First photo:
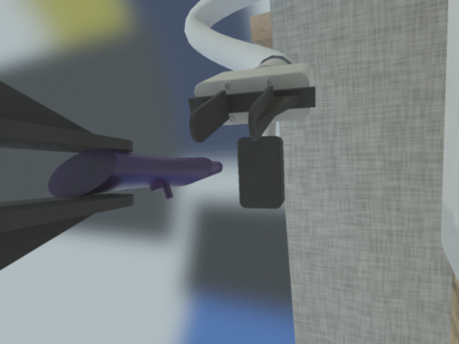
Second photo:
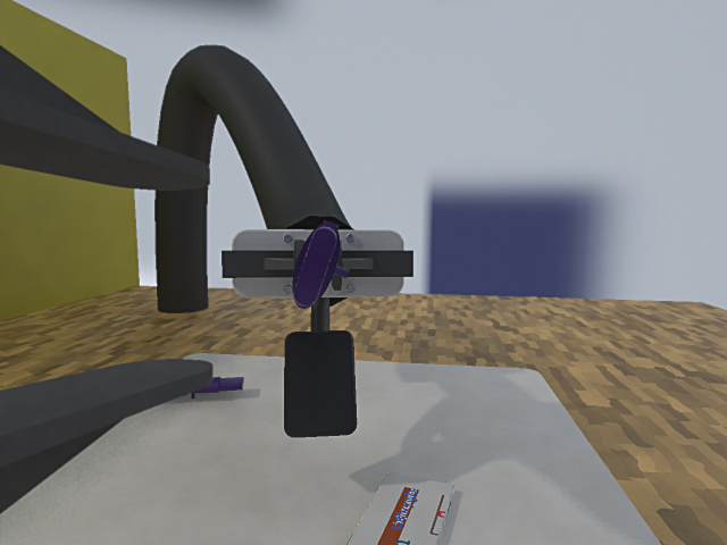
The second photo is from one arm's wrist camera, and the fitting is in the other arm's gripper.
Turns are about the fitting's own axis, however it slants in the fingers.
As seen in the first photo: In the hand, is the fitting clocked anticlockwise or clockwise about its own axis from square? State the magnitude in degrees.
Anticlockwise, 19.2 degrees
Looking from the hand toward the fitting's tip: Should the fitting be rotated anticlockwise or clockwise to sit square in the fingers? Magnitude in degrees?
Clockwise, 19.2 degrees
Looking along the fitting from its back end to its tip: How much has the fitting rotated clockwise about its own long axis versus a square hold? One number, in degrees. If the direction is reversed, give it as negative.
-19.2
